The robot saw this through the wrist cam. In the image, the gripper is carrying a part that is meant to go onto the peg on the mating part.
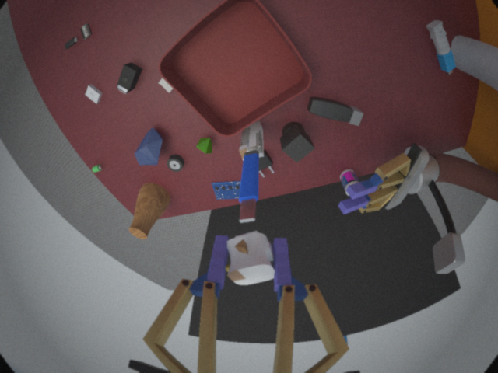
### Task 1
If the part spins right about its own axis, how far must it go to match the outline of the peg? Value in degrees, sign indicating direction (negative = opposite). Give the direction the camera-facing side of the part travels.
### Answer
1
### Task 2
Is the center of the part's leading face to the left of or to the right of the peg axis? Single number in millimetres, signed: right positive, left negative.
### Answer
0.9
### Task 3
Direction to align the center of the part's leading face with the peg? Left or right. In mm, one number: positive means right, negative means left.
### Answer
-0.9
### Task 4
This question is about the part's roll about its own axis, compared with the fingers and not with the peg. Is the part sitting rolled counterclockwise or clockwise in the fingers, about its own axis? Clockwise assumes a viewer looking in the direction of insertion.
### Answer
counterclockwise
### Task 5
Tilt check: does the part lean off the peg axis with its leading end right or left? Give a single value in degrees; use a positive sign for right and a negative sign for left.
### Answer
-9
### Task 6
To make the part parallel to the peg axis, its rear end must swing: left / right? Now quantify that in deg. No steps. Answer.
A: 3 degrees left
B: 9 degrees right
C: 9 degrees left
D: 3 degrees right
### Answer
C
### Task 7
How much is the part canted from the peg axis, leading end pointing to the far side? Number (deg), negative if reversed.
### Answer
5
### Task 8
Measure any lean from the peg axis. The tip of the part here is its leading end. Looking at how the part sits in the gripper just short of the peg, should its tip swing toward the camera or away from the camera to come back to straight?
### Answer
Its tip should swing 5° toward the camera.
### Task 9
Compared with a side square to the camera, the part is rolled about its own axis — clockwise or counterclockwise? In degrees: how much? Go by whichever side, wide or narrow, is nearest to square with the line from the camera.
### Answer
14 degrees counterclockwise
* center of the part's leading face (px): [247, 236]
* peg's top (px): [247, 221]
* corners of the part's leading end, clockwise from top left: [234, 236], [257, 230], [259, 235], [238, 241]
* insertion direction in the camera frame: [0.04, -0.68, 0.73]
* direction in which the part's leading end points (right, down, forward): [-0.11, -0.62, 0.78]
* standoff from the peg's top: 13.5 mm
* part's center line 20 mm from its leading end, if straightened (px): [246, 258]
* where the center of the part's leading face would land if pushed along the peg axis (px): [248, 222]
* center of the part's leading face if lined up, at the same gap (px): [246, 235]
